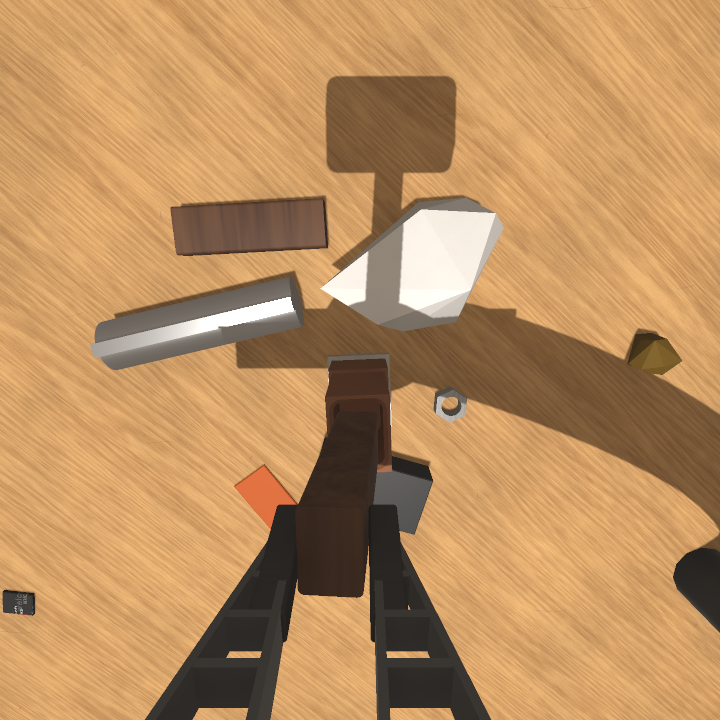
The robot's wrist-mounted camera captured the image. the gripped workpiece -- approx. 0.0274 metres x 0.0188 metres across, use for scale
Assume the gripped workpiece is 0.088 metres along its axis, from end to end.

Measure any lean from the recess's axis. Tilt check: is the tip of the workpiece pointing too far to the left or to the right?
right

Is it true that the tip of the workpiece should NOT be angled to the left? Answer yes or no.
no

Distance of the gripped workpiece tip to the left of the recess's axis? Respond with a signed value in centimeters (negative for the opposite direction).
0.07

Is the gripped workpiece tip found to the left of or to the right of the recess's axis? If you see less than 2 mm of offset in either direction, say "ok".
ok

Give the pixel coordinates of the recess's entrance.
x=359, y=435

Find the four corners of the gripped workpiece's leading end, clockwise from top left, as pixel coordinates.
x=337, y=410, x=378, y=411, x=377, y=468, x=337, y=466

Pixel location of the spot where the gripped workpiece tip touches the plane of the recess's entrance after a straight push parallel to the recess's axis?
x=357, y=434

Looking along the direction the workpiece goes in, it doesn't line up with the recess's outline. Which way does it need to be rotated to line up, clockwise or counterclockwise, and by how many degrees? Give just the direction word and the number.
counterclockwise 3

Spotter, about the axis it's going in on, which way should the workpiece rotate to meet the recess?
Counterclockwise

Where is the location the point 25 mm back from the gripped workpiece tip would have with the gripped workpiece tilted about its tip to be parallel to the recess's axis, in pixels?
x=357, y=461

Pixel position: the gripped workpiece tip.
x=357, y=439

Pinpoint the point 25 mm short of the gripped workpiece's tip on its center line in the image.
x=352, y=461

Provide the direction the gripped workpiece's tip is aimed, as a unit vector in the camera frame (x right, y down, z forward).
[0.08, -0.20, 0.98]

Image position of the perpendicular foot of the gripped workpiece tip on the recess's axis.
x=359, y=440

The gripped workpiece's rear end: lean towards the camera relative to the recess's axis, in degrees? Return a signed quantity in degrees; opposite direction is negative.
0
